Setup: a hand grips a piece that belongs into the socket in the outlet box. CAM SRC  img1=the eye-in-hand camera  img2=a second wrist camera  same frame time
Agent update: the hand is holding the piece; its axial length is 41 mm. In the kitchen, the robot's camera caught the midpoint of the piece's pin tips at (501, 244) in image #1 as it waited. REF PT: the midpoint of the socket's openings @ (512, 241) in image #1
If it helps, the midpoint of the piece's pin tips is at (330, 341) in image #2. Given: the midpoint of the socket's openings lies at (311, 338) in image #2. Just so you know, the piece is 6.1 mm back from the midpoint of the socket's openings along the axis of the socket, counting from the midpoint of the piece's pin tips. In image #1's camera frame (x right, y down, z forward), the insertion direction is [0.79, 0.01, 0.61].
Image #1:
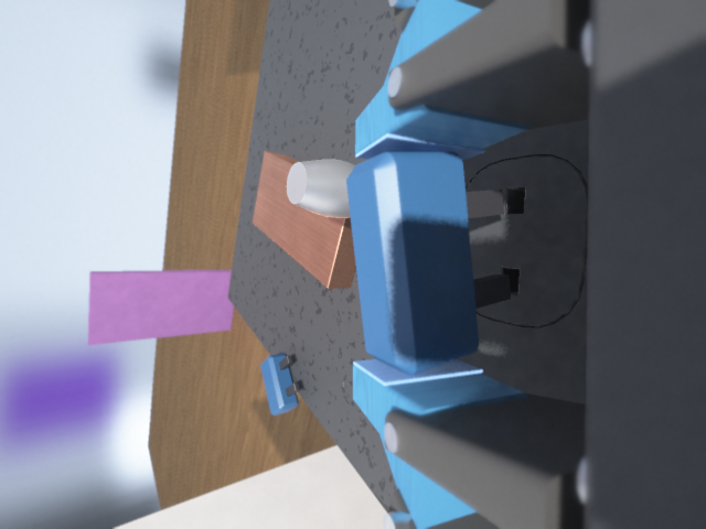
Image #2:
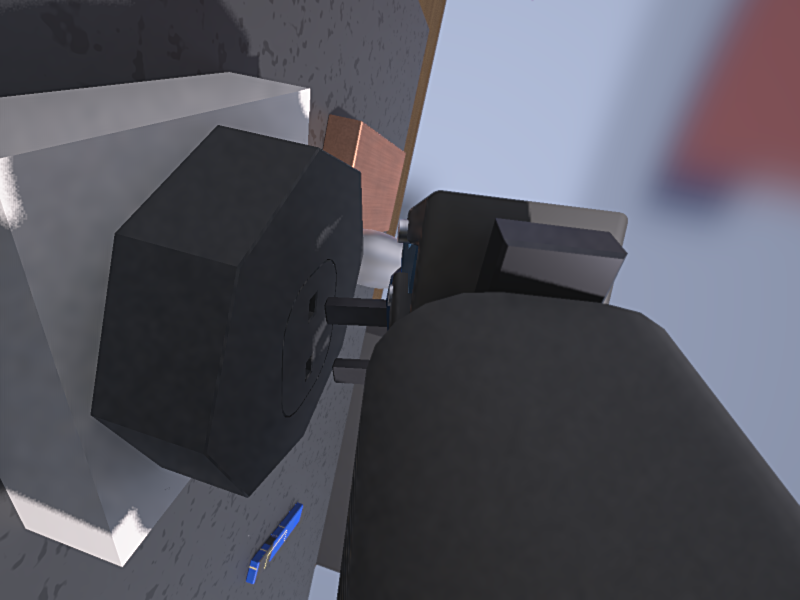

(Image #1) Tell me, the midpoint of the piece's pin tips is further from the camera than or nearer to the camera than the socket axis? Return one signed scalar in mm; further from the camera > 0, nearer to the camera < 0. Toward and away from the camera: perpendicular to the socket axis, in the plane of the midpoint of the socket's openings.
0

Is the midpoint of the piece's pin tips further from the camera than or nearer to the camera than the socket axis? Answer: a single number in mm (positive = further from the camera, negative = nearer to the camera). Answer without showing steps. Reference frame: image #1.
0

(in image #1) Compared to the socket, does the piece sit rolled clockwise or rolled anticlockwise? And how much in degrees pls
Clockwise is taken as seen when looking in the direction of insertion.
3 degrees anticlockwise

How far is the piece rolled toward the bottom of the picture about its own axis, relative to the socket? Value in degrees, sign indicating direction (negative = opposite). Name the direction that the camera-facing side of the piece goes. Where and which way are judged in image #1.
-3

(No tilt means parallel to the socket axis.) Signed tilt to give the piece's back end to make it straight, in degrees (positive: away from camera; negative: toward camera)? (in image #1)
-9°

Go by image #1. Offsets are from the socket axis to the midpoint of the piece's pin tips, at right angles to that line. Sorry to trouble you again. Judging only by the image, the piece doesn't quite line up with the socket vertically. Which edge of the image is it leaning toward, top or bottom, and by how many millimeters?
Bottom, 1 mm

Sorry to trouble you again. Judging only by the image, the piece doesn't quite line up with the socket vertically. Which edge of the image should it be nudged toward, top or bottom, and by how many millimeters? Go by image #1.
Top, 1 mm
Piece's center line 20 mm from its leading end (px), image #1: (443, 254)
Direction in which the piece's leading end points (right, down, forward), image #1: [0.87, -0.14, 0.47]
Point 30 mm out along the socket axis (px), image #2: (410, 367)
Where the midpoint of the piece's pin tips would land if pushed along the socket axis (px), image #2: (310, 336)
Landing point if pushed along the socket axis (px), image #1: (513, 245)

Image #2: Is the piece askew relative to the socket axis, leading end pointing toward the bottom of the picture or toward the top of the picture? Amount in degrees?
13 degrees down

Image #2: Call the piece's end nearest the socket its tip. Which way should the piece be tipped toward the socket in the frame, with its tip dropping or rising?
rising
